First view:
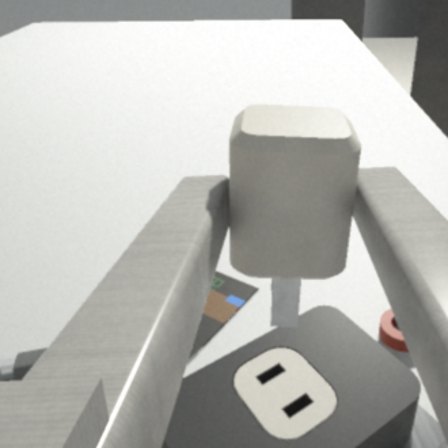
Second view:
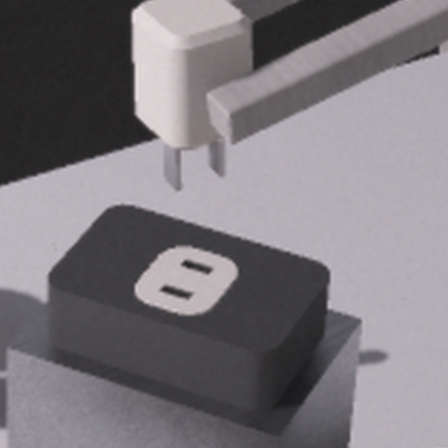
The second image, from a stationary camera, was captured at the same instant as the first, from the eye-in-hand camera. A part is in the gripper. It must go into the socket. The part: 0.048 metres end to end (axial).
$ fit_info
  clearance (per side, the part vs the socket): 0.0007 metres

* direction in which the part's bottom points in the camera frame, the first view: [-0.05, 0.89, 0.45]
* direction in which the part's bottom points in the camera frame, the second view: [0.06, 0.79, 0.60]
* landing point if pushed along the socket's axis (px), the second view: (189, 278)
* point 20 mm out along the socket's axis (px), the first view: (283, 337)
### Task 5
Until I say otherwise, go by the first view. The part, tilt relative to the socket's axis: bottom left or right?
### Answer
left
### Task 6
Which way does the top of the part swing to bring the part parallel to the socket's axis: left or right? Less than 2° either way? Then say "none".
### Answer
left
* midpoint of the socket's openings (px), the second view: (186, 279)
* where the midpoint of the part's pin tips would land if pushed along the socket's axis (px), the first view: (283, 391)
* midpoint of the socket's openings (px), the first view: (283, 389)
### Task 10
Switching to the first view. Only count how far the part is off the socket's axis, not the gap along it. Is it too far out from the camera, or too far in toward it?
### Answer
Too far in toward the camera, 0.8 mm.
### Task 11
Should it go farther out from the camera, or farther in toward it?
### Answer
Farther out from the camera, 0.8 mm.
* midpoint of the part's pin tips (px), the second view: (195, 179)
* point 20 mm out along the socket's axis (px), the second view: (190, 215)
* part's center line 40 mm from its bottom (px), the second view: (192, 39)
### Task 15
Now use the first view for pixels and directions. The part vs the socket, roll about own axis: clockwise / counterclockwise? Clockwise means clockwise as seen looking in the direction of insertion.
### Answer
clockwise
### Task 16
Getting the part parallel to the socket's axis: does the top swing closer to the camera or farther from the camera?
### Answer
closer
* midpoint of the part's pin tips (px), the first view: (283, 307)
